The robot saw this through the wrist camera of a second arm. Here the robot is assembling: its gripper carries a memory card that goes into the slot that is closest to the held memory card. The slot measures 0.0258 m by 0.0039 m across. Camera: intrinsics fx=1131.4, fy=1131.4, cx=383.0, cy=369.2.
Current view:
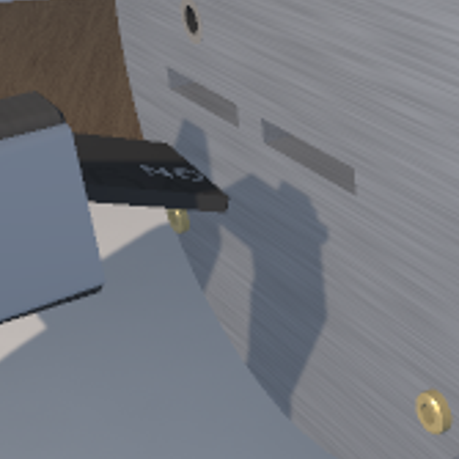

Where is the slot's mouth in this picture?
[306, 154]
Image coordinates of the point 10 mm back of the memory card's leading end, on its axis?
[121, 168]
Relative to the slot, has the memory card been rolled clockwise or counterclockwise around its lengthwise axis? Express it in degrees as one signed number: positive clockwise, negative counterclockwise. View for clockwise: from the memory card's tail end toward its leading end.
-1
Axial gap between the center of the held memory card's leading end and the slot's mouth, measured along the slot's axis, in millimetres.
18.3 mm
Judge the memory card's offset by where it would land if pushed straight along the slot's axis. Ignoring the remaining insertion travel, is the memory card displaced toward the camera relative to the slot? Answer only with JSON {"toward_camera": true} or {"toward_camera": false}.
{"toward_camera": true}
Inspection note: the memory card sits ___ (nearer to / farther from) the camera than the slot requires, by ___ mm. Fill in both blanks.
Nearer to, 3.9 mm
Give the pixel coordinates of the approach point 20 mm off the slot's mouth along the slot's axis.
[177, 190]
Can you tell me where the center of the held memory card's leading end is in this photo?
[196, 175]
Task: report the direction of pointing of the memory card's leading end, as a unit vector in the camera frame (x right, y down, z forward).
[0.86, 0.00, 0.51]
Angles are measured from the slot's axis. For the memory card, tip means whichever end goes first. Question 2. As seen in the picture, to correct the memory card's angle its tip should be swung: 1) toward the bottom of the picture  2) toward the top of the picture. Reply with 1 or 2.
2
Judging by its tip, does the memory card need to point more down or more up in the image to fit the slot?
up
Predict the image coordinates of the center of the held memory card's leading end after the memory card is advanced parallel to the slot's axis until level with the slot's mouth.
[315, 143]
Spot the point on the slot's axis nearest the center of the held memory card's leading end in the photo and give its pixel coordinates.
[188, 187]
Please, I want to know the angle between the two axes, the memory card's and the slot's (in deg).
19
